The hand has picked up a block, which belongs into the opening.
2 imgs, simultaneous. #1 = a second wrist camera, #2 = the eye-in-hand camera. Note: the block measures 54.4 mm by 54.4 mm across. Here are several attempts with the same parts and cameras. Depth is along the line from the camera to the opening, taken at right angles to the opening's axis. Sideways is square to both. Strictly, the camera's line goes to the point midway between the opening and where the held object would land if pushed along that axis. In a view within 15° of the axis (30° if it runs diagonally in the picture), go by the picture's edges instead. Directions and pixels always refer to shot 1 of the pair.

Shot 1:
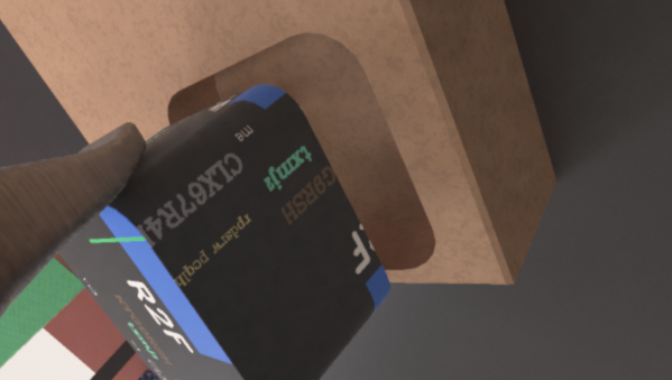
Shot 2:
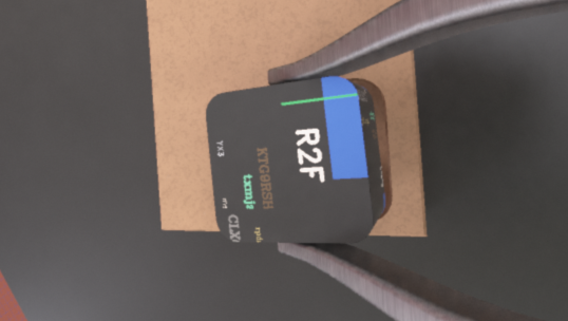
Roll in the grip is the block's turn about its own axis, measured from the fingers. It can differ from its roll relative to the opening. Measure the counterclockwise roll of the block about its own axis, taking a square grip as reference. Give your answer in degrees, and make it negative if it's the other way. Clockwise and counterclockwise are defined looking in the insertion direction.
3

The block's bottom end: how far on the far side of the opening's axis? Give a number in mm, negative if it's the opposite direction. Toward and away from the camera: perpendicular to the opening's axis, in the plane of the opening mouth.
0

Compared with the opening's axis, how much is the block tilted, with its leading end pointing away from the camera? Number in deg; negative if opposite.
-5

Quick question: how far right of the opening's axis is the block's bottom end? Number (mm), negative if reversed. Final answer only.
0

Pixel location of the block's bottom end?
(262, 208)

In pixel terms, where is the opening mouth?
(288, 178)

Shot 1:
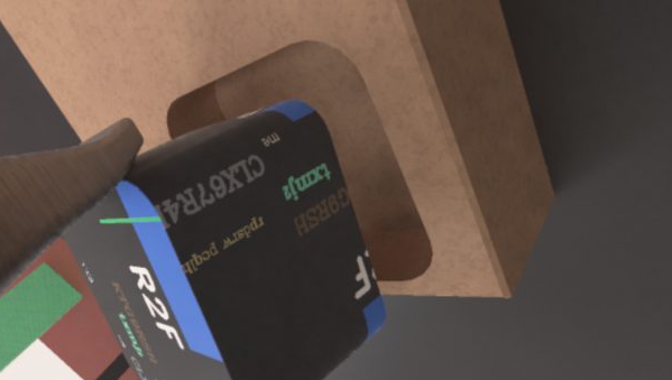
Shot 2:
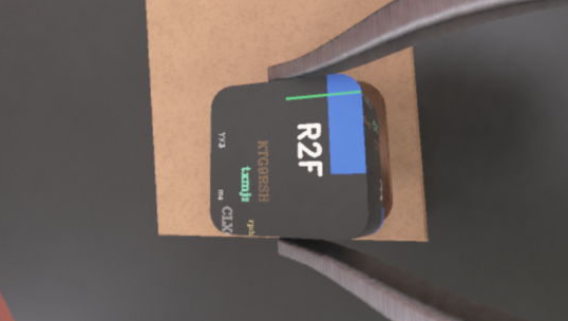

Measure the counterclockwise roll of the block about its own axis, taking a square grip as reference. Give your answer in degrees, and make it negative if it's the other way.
1

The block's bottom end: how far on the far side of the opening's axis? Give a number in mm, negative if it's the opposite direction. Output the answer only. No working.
2

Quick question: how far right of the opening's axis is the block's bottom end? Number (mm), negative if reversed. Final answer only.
4

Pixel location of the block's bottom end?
(270, 225)

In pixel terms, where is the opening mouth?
(285, 187)

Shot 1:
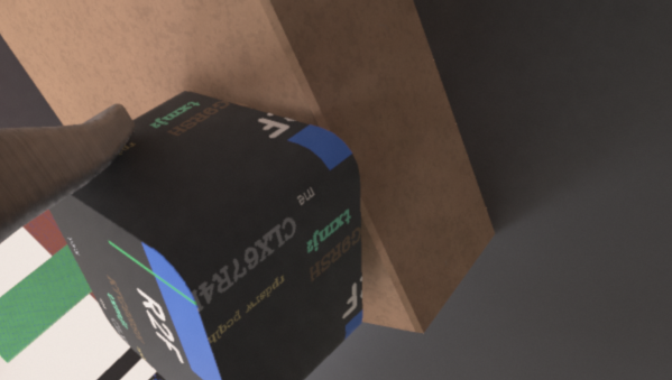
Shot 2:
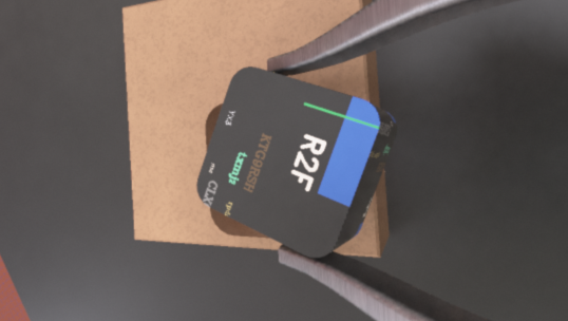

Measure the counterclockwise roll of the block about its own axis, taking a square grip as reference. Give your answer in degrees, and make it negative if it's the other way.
-22

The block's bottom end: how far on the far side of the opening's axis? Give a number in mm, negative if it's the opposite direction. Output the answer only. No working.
-20

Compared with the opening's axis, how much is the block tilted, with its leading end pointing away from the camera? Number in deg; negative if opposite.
-1

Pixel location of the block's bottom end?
(266, 211)

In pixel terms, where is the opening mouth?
(240, 216)
